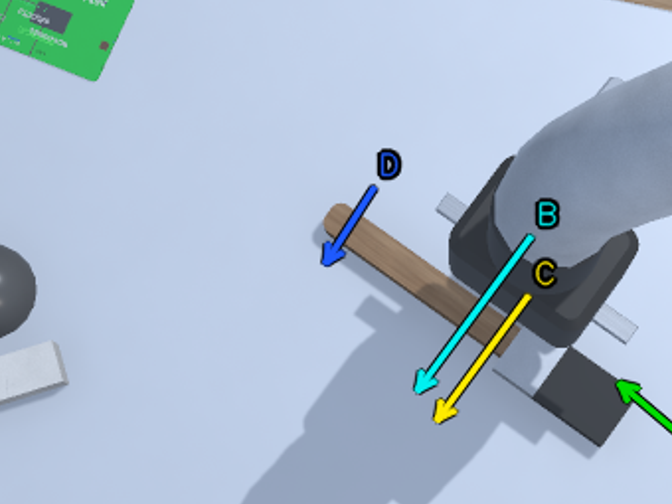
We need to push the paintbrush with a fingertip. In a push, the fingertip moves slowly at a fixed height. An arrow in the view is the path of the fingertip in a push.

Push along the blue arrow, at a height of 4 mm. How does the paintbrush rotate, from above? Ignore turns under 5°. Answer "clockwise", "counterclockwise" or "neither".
counterclockwise
